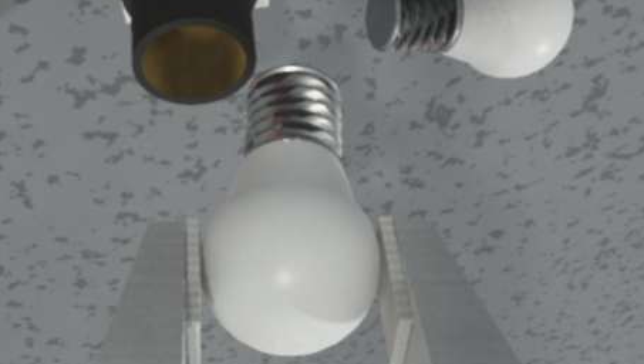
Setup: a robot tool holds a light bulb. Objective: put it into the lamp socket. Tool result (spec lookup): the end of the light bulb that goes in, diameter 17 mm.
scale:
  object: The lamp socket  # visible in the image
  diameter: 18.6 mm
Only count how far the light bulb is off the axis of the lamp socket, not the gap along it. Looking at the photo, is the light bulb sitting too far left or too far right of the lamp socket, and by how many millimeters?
Too far right, 17 mm
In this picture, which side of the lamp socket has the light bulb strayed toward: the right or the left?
It has strayed toward the right.
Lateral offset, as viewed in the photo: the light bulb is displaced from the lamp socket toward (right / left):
Right
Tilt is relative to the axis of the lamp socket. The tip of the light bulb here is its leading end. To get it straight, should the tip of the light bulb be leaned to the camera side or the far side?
Lean it 2° to the camera side.
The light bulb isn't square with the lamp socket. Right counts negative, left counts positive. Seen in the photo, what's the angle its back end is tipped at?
6°
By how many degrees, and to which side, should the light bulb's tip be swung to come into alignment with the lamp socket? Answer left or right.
6 degrees, left
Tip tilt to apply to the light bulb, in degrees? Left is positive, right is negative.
+6°
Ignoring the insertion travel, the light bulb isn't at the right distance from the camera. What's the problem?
It's too far from the camera.
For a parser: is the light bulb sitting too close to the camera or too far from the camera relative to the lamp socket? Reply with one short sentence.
It is too far from the camera.
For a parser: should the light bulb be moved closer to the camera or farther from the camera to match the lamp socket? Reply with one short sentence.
It should be moved closer to the camera.
